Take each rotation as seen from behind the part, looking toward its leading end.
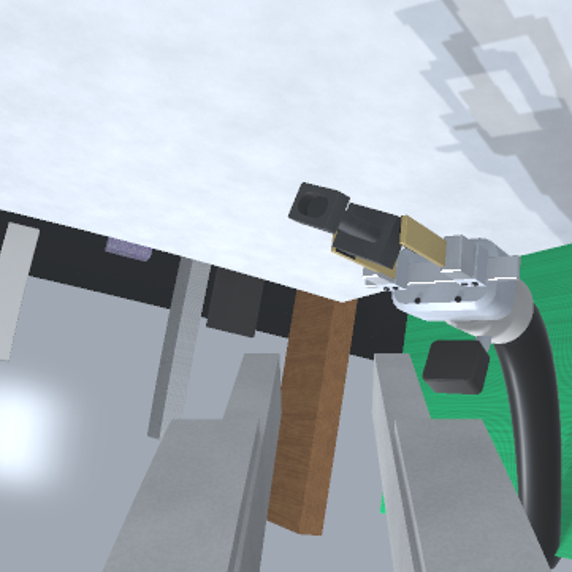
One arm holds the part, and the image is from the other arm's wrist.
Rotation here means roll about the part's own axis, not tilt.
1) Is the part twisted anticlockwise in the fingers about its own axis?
Yes

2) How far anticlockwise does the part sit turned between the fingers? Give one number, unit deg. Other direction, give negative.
21.0
